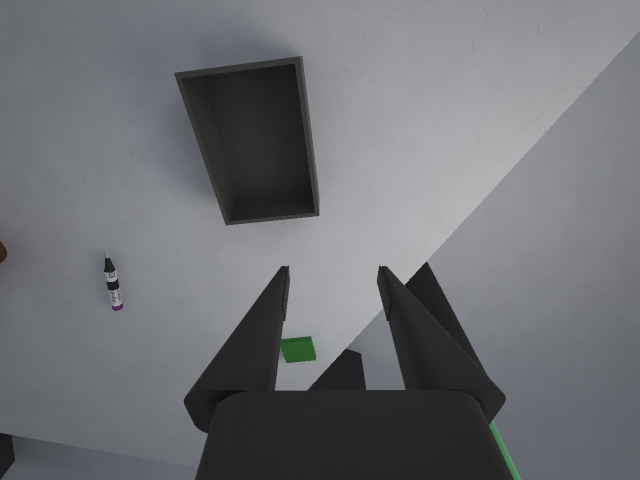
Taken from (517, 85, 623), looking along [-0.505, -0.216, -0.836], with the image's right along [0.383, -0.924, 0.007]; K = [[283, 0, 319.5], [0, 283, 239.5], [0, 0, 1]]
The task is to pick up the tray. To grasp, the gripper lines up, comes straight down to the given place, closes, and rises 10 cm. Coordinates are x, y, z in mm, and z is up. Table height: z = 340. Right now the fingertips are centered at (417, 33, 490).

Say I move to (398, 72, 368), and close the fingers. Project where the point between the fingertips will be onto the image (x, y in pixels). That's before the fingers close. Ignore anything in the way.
(283, 194)

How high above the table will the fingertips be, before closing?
28 mm

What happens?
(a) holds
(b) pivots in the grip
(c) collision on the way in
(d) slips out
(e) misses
c
